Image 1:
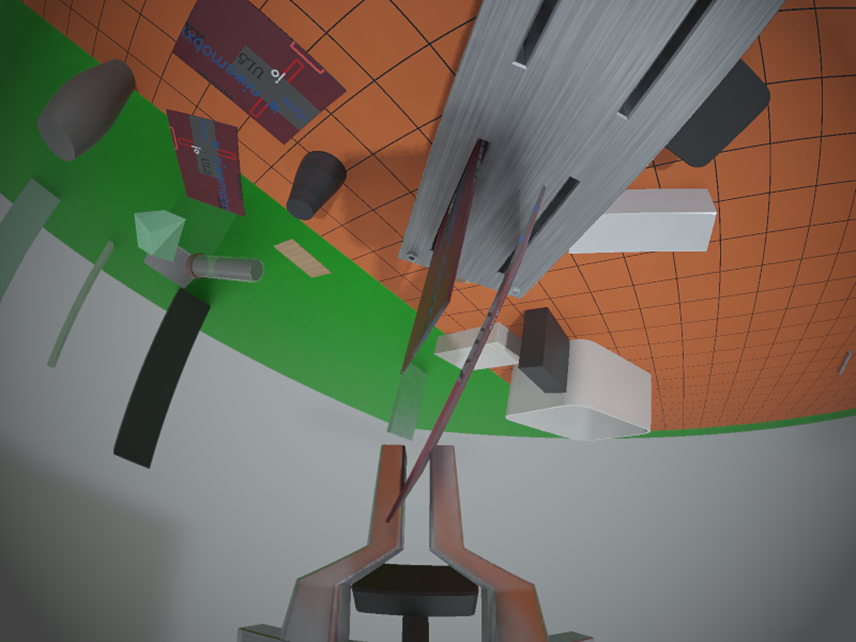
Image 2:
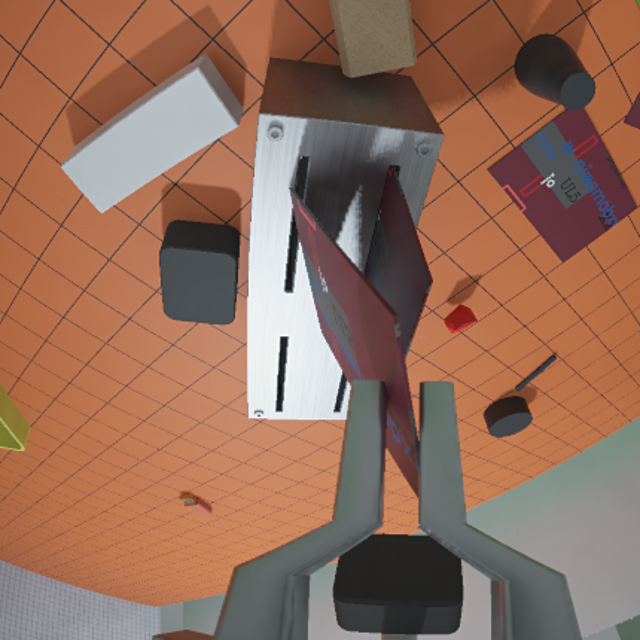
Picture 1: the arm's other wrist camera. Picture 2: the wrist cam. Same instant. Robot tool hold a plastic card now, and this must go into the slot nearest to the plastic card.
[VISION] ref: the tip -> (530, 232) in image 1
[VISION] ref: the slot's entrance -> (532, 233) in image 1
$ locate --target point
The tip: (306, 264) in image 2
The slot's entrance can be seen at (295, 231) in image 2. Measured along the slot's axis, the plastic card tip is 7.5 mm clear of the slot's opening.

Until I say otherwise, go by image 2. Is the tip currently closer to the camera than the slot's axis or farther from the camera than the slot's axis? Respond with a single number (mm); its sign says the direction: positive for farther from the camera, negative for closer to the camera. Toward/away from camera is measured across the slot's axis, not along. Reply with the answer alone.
8
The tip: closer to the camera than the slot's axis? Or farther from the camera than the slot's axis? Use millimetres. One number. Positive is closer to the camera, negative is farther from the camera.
-8
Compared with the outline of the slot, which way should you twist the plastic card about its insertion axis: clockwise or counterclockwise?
Twist it clockwise.
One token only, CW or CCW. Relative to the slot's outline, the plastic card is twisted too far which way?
CCW
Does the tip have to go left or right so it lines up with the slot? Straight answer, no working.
Left
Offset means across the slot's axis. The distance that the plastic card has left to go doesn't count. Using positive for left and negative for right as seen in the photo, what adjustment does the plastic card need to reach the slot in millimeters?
+3 mm
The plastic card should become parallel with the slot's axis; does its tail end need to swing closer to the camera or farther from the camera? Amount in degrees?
Farther, 18°
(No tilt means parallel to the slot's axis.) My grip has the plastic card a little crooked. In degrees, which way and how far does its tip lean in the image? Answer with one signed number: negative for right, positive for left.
12°
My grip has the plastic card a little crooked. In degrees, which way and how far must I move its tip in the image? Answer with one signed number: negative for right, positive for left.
-12°
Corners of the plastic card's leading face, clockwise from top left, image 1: (542, 187), (545, 189), (521, 262), (519, 261)
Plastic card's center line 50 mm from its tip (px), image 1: (463, 381)
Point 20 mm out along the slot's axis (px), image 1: (528, 281)
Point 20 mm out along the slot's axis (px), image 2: (296, 271)
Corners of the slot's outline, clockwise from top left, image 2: (300, 157), (309, 158), (292, 292), (285, 291)
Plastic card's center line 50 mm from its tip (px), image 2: (353, 341)
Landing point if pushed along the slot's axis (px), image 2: (305, 250)
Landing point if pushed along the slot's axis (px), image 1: (531, 215)
